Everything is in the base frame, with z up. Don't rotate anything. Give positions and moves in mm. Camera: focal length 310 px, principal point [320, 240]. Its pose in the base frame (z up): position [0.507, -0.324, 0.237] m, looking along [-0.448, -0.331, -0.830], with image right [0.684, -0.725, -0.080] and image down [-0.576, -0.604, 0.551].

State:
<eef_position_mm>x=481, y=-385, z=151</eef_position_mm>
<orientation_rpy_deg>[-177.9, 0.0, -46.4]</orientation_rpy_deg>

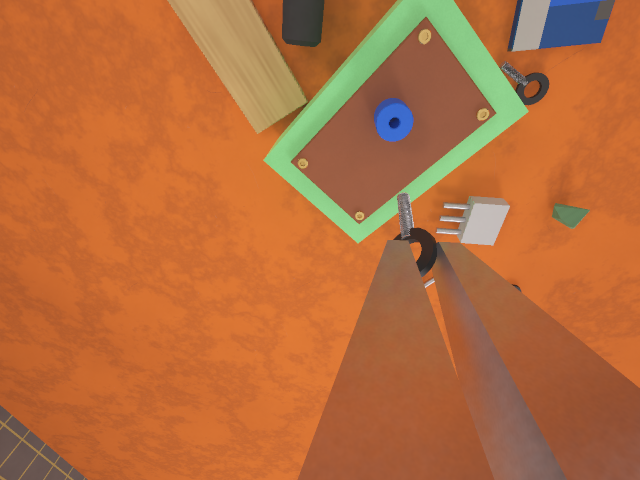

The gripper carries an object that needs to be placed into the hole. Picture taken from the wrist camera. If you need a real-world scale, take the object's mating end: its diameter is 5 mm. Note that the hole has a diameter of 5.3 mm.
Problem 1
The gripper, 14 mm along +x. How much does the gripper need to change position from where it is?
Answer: x=14, y=0, z=0
